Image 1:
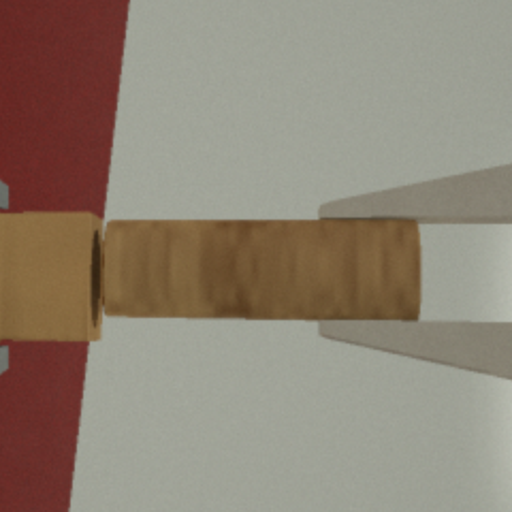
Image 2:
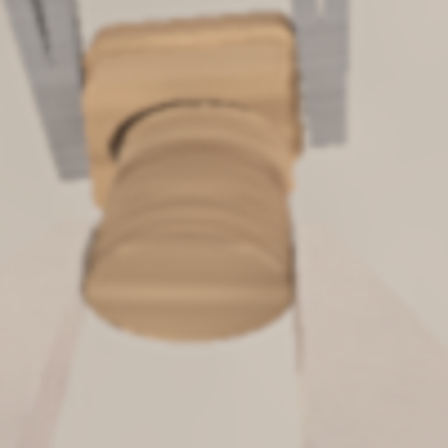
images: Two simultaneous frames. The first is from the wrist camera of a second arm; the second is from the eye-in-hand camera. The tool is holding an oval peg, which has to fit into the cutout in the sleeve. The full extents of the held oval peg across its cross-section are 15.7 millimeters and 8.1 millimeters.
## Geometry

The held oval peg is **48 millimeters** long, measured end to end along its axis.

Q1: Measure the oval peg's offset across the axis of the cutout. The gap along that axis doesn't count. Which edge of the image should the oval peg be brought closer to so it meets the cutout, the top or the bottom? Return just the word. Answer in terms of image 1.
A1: bottom
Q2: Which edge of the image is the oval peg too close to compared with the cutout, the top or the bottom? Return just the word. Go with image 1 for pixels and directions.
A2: top
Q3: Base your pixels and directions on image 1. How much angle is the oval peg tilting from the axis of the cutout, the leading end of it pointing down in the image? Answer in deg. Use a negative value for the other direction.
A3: 0
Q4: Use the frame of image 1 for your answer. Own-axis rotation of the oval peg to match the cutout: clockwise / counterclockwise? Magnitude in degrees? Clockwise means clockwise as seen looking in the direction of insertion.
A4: Counterclockwise, 6°
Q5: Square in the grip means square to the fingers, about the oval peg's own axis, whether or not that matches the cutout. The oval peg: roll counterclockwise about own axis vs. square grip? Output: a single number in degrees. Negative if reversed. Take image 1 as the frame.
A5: 0
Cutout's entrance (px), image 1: (95, 278)
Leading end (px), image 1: (106, 268)
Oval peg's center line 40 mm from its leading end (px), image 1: (365, 270)
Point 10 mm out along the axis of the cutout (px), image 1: (157, 279)
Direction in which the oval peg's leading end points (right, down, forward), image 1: [-0.98, -0.01, 0.20]
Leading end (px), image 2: (205, 143)
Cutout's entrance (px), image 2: (188, 141)
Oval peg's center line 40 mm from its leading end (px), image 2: (191, 262)
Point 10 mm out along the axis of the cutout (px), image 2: (185, 166)
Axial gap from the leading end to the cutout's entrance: 1.7 mm
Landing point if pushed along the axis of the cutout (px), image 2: (205, 139)
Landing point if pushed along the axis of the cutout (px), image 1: (95, 268)
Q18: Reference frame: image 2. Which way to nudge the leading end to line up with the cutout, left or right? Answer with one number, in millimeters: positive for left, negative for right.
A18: 1.6
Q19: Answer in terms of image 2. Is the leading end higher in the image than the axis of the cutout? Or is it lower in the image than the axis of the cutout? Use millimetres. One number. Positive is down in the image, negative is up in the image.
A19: -0.2
